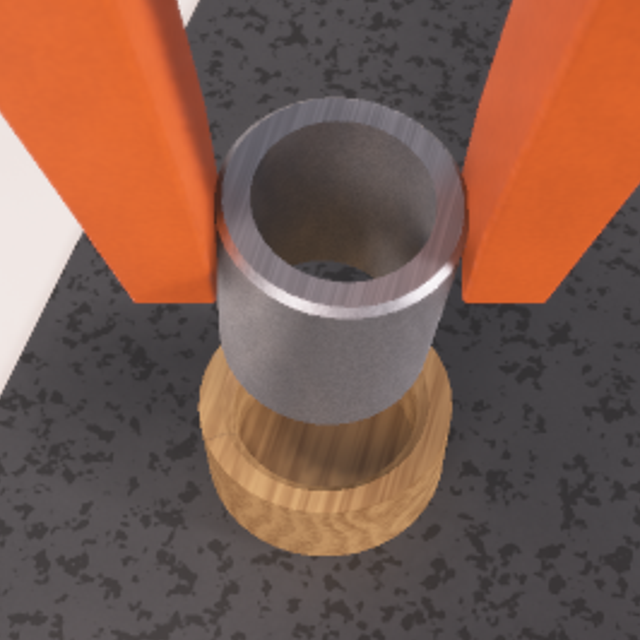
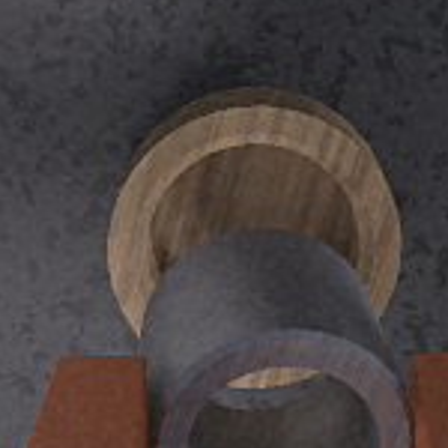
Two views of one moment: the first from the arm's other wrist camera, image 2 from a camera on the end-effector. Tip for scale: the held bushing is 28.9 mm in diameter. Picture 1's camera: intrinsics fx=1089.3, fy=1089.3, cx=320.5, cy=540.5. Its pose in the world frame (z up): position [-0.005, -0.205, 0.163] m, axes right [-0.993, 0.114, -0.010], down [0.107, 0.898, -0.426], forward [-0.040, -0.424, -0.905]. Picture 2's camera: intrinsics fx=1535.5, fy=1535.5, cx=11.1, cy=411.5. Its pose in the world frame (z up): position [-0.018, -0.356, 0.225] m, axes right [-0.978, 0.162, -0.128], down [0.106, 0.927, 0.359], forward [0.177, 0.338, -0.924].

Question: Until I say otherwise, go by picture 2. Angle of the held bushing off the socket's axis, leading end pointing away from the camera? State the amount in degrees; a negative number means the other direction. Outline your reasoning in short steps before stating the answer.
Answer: If it were straight, the held bushing would be seen about 18° from end-on
It's seen about 26° from end-on
Its back end leans 26 - 18 = 8° farther from the camera, so its leading end points closer to the camera
Answer: -8
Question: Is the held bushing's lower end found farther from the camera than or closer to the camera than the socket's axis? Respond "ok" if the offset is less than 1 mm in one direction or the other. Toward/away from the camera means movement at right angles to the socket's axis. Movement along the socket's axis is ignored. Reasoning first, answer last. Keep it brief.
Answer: Picture 2: leading end at [256, 336], socket at [252, 252]
Picture 1: leading end at [325, 327], socket at [325, 399]
Let g be the gap along the axis, d the offset away from picture 2's camera, and s the offset to the right in picture 2
s ≈ -0.1 mm
In picture 2 it looks 10.5 mm out along the axis: 0.26 g + 0.96 d = 10.5
In picture 1 it looks 9.8 mm out along the axis: 0.54 g - 0.84 d + 0.05 s = 9.8
Solving: g = 24.7 mm, d = 4.2 mm
Answer: Farther
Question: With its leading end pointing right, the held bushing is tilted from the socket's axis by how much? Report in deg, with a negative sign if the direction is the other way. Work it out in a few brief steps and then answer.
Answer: Leading end at [256, 336]
20 mm back along its center line: [273, 412]
If it were straight, that would be at [260, 391]
The difference has a component of 12.4 px right
At about 8.96 px/mm, that's 12.4 / 8.96 = 1.4 mm
Its back end leans asin(1.4 / 20) = 4° that way, so its leading end points left
Answer: -4
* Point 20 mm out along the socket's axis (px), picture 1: [324, 323]
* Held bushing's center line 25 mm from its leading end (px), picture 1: [340, 221]
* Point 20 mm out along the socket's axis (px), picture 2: [255, 293]
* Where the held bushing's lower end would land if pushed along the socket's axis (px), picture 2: [253, 280]
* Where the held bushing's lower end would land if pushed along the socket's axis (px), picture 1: [326, 422]
